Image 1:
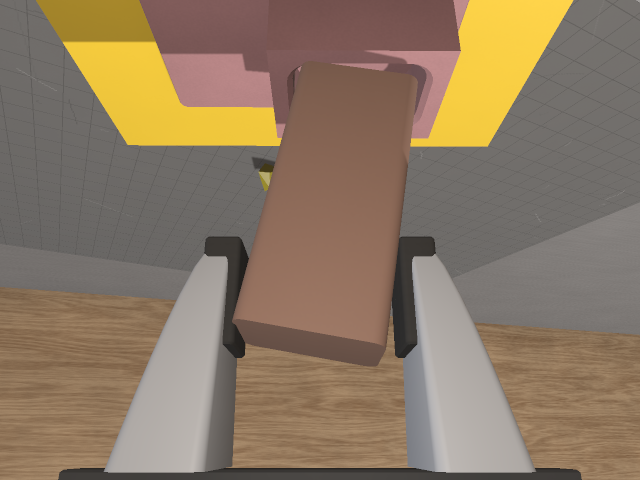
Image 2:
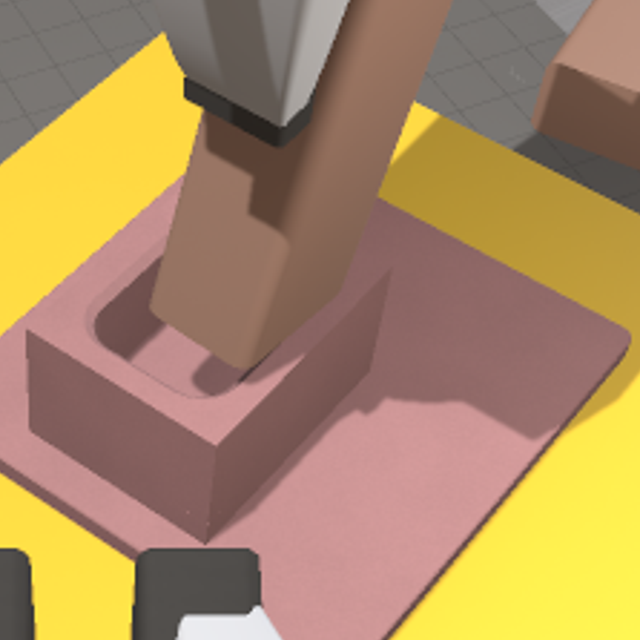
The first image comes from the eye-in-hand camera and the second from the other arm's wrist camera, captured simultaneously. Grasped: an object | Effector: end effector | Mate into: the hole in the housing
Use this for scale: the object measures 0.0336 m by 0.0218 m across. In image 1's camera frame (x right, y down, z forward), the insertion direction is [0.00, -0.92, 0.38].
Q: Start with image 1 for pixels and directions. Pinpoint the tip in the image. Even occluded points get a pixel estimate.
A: (356, 95)

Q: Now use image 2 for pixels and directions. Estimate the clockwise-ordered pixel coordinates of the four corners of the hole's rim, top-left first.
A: (78, 324), (215, 199), (341, 270), (208, 403)

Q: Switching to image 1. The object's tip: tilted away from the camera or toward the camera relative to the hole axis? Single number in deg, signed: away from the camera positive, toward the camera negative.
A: 5

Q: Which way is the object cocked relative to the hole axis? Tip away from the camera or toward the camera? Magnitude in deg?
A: Away, 5 degrees

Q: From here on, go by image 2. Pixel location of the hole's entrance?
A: (211, 296)

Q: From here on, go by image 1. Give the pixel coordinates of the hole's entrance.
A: (357, 100)

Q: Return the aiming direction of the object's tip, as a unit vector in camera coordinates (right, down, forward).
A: [0.18, -0.88, 0.45]

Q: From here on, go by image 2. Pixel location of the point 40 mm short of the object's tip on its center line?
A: (310, 104)

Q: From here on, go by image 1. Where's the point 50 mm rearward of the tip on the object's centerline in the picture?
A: (328, 242)

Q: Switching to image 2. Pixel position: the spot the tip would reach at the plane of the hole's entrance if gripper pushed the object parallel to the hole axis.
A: (245, 311)

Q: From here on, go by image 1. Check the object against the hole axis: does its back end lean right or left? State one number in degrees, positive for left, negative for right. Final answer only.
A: 10

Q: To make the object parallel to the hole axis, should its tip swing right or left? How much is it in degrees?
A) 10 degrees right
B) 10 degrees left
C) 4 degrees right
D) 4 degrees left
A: B

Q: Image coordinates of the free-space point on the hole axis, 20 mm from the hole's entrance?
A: (359, 154)

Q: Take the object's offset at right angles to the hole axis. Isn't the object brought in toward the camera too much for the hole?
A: Yes

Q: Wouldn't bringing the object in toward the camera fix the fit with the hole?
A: No

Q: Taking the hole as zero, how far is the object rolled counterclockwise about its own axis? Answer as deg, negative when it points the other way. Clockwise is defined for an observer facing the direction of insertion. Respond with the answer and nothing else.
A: 1

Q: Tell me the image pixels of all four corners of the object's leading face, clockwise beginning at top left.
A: (300, 59), (419, 75), (406, 127), (302, 112)

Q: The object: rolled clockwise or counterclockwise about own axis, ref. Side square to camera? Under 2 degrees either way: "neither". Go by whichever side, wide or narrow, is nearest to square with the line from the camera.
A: Counterclockwise

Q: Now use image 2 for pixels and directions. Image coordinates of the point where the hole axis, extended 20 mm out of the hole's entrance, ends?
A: (219, 213)

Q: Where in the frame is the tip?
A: (247, 296)

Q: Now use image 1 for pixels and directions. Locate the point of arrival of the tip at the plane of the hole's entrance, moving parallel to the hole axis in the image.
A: (356, 85)

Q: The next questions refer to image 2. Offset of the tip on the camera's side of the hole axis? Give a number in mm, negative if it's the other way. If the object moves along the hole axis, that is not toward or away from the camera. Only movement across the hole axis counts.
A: 2.8

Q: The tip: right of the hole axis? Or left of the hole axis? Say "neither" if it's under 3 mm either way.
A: Right
